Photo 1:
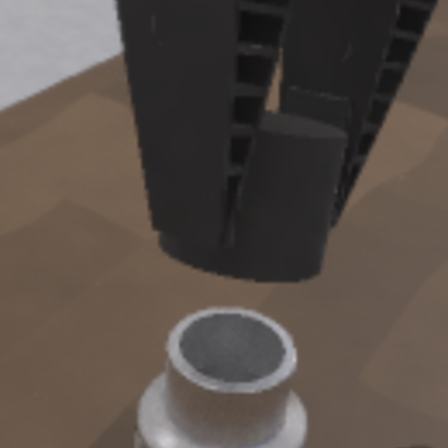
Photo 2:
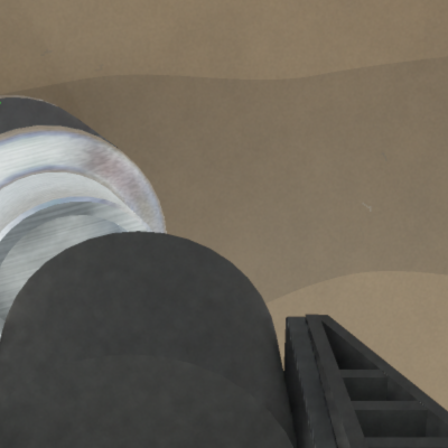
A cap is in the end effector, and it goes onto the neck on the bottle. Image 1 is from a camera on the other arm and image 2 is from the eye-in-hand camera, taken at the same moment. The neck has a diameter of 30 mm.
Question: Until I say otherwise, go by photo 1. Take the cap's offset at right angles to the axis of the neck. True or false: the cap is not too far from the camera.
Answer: True
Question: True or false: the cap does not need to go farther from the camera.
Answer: False
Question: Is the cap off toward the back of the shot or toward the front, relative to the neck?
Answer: Toward the front
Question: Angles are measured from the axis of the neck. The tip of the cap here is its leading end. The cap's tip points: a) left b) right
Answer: a
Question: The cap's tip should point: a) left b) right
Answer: b
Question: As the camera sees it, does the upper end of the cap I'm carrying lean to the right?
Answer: Yes
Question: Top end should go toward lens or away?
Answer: toward
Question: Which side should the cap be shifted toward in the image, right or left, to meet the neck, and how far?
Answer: Right, 0.9 mm
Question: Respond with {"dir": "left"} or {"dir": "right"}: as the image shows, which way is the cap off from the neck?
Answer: {"dir": "left"}
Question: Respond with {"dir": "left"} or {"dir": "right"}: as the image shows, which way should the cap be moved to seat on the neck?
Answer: {"dir": "right"}
